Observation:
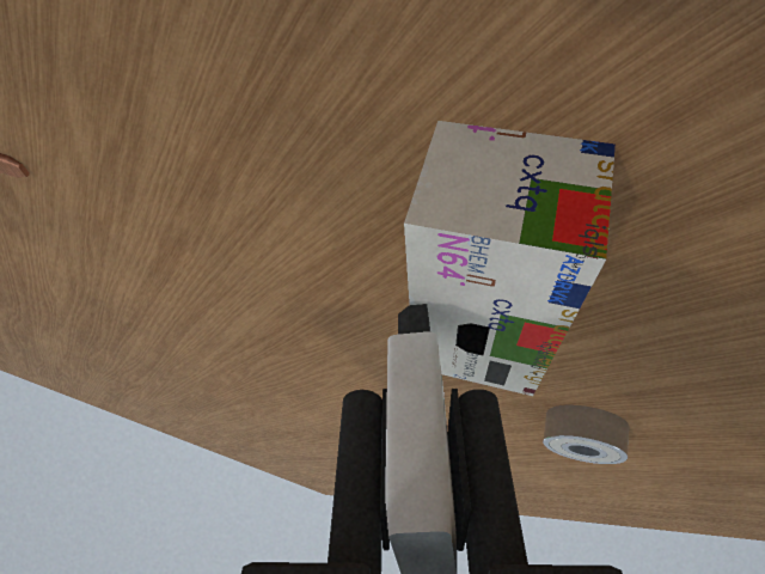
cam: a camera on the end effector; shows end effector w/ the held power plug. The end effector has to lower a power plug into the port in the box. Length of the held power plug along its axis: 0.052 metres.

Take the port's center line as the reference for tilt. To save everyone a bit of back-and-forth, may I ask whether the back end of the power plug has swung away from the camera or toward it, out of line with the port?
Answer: Toward
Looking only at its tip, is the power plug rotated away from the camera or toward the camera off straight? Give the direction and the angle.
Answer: Away from the camera, 20°
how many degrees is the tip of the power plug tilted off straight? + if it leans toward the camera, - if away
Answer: -20°
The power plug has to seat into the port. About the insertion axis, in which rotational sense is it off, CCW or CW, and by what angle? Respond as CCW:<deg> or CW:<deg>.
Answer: CCW:7
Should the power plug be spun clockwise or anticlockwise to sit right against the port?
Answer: clockwise
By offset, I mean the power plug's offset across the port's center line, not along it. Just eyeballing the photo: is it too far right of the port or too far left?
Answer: It's too far left.
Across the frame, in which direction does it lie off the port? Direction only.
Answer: left
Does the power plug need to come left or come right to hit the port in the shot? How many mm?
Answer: Right, 14 mm
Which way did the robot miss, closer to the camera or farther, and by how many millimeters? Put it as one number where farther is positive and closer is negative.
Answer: -6 mm
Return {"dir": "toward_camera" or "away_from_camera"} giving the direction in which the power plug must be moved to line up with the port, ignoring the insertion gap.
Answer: {"dir": "away_from_camera"}
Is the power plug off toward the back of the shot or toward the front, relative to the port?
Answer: Toward the front
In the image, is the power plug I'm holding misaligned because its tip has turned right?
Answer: No
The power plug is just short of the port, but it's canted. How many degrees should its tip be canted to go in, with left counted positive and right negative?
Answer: -14°
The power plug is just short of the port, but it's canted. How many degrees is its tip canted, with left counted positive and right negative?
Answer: +14°
